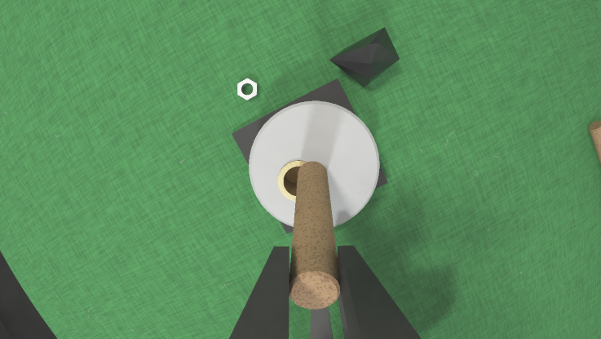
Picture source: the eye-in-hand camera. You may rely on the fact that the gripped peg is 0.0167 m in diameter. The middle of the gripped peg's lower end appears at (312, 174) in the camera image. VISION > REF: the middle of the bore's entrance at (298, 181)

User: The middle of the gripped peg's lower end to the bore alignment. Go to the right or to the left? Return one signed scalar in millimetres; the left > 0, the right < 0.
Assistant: 8
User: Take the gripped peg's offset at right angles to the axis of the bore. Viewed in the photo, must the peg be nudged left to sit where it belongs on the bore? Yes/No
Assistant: Yes
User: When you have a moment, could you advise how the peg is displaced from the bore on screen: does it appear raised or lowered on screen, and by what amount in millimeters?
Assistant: Raised, 5 mm
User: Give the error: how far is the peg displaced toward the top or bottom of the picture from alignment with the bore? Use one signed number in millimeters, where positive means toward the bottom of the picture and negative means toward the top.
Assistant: -5 mm
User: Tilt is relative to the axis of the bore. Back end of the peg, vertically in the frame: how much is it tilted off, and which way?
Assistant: 11°, down
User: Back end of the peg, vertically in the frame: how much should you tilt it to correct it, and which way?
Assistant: 11°, up
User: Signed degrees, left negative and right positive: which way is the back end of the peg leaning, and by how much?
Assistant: -3°
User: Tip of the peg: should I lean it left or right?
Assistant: Left.
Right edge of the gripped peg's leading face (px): (325, 174)
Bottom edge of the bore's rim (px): (298, 196)
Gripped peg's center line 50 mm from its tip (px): (313, 218)
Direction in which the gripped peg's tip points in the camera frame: [0.04, -0.38, 0.93]
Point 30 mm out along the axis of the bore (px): (299, 194)
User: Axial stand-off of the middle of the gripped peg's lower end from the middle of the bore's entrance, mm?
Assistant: Hard to tell from nearly end-on: probably 0 to 11 mm. A side view would settle it.
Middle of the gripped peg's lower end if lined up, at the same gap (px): (298, 182)
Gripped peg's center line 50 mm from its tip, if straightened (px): (319, 197)
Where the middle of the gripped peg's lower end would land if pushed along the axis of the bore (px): (312, 173)
